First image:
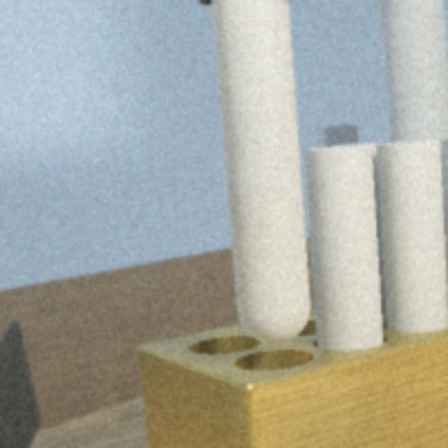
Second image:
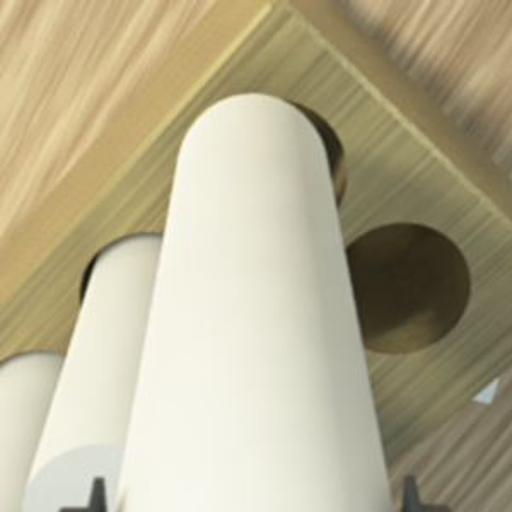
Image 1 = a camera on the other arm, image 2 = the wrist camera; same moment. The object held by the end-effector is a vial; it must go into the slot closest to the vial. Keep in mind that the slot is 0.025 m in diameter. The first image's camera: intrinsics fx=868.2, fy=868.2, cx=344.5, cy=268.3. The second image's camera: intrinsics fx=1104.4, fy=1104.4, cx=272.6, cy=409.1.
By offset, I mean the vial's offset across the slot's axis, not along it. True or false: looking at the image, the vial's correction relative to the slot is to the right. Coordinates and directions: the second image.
True

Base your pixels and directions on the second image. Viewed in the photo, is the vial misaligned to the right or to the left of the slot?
Left

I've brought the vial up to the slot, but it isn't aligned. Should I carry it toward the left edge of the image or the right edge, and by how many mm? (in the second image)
The right edge, 2.8 mm

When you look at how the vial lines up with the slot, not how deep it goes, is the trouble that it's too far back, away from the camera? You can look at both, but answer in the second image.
No

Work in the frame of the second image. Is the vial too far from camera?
No
